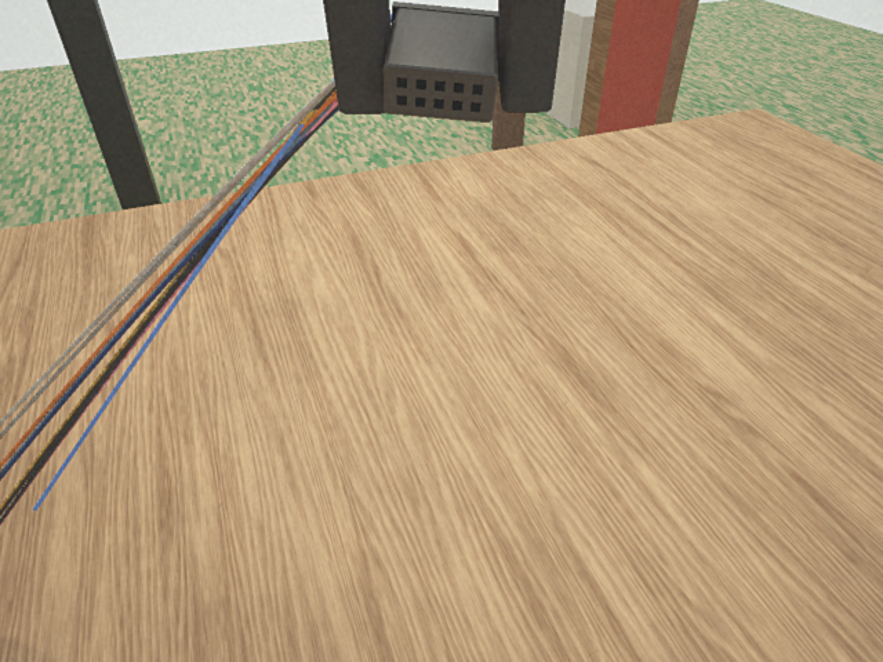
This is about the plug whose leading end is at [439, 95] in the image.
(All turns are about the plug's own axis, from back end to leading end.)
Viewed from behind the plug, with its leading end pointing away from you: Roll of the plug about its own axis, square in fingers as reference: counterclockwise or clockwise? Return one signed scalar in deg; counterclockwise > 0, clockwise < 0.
5
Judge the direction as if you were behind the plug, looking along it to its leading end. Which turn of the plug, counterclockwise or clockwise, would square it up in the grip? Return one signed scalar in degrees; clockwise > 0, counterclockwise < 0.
5
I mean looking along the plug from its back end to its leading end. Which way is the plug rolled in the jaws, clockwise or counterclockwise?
Counterclockwise
